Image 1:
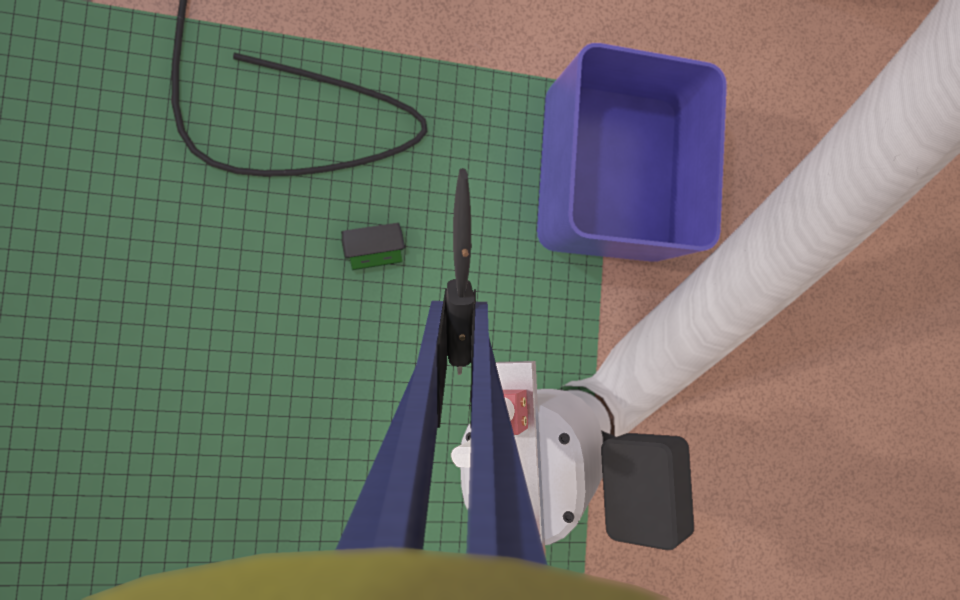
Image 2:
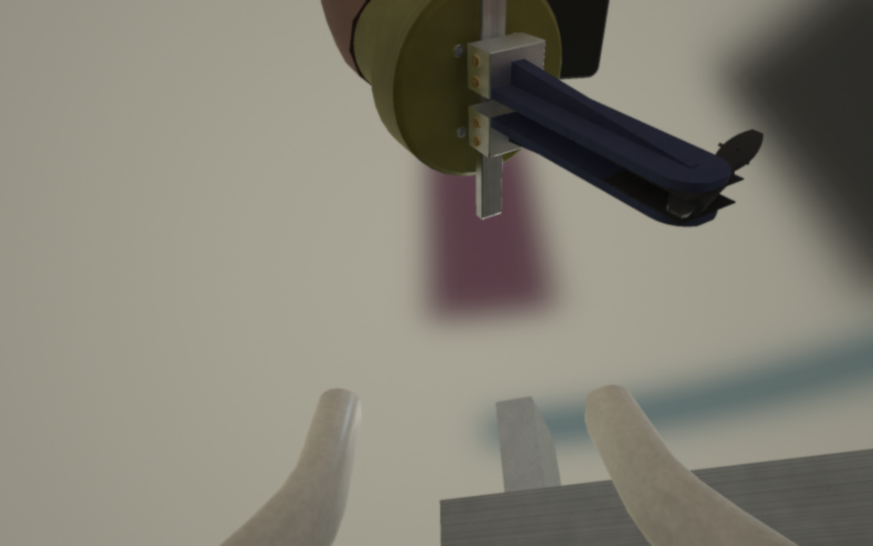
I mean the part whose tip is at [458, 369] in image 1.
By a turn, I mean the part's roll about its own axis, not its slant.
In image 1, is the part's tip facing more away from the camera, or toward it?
Away

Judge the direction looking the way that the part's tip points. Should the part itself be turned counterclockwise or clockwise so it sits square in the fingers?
Clockwise

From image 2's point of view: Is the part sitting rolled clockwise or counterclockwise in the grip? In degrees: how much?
10° clockwise

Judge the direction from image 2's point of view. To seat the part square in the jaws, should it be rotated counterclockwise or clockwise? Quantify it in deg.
10° counterclockwise

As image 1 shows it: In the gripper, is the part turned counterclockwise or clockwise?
Counterclockwise
